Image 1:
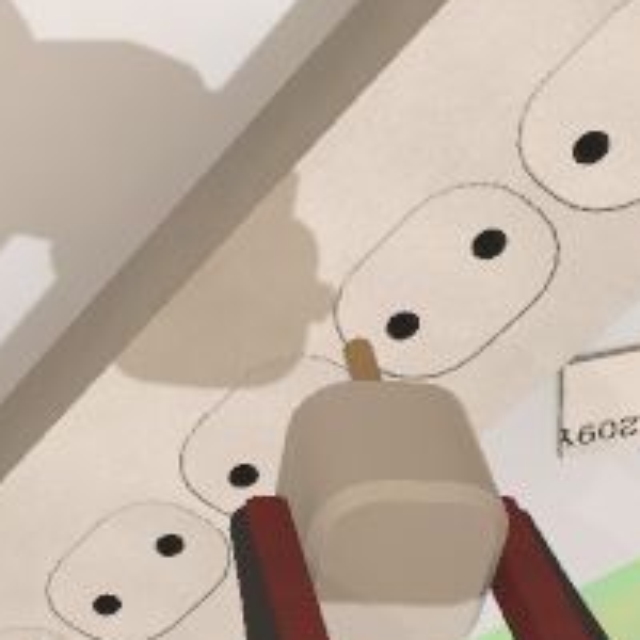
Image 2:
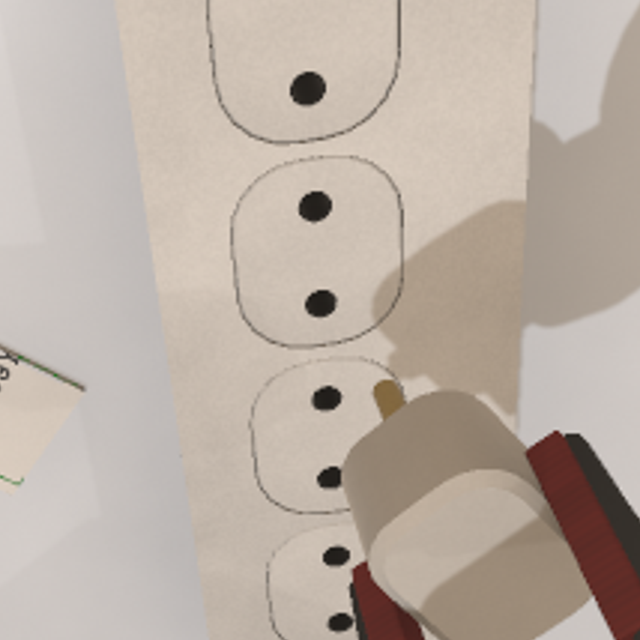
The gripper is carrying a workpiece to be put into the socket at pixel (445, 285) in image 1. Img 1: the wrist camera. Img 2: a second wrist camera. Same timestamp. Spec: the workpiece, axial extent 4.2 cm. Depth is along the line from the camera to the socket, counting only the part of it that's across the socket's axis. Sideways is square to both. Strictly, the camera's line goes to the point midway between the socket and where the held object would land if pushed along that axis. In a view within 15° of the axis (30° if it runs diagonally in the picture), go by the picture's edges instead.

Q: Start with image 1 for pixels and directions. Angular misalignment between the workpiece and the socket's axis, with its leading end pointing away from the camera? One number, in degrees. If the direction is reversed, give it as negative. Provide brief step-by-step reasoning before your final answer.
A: If it were straight, the workpiece would be seen about 37° from end-on
It's seen about 37° from end-on
Its rear end leans 37 - 37 = 0°
Answer: 0
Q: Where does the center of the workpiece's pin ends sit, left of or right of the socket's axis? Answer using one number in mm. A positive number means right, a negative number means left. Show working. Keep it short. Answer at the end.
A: Leading end at (346, 398), socket at (445, 285)
Gap along the axis ≈ 23.4 mm
Pushed straight in, it lands at (315, 322)
Its miss has a component of 132.7 px left
Scale that way ≈ 6.24 px/mm
Offset = 132.7 / 6.24 = 21.3 mm
Answer: -21.3
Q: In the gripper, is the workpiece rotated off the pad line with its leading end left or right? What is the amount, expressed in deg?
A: 3° right
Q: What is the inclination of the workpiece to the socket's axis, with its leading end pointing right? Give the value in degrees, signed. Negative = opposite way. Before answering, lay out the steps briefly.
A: Leading end at (346, 398)
30 mm back along its center line: (381, 524)
If it were straight, that would be at (394, 518)
The difference has a component of 14.1 px left
At about 7.43 px/mm, that's 14.1 / 7.43 = 1.9 mm
Its rear end leans asin(1.9 / 30) = 4° that way, so its leading end points right
Answer: 4
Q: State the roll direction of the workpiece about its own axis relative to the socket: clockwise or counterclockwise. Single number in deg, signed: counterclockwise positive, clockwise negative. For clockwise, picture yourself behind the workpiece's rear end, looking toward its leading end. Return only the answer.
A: 36
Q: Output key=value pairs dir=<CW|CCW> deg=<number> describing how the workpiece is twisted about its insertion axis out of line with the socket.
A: dir=CCW deg=36
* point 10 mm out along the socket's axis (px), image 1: (462, 316)
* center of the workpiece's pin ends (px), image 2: (419, 423)
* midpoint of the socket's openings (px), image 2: (329, 439)
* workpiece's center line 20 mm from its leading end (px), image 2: (449, 489)
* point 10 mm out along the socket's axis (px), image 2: (337, 470)
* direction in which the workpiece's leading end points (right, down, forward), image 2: [-0.01, -0.55, 0.84]
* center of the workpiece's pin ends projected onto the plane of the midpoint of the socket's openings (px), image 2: (392, 351)
